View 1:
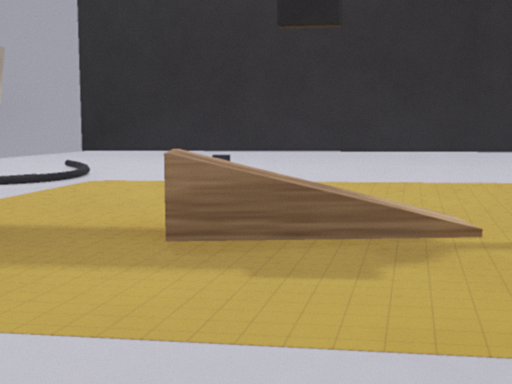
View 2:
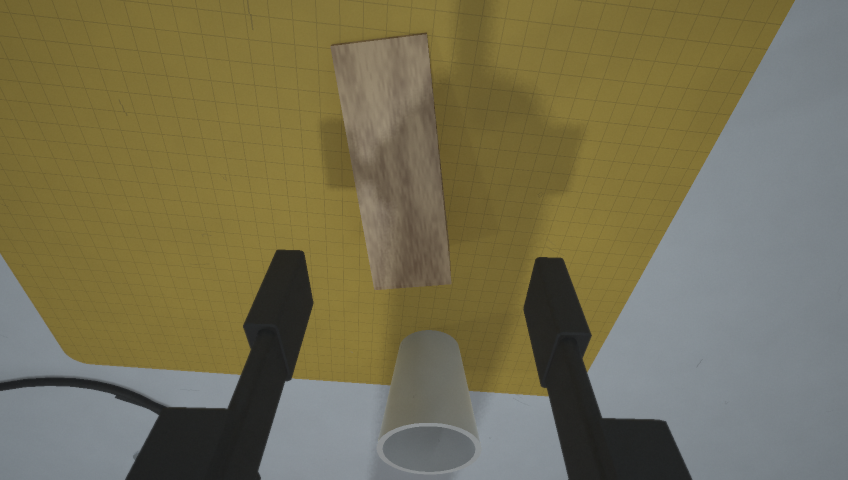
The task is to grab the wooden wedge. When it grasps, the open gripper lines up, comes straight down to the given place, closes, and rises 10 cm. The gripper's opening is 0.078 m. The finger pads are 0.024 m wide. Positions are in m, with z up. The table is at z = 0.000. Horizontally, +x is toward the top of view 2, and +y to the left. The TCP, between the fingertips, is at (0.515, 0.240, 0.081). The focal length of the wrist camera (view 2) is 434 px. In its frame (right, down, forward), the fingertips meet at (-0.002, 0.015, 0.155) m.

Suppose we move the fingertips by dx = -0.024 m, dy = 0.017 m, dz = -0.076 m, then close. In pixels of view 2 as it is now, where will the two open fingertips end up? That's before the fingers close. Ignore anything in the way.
(315, 213) and (463, 218)

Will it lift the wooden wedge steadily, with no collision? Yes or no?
Yes
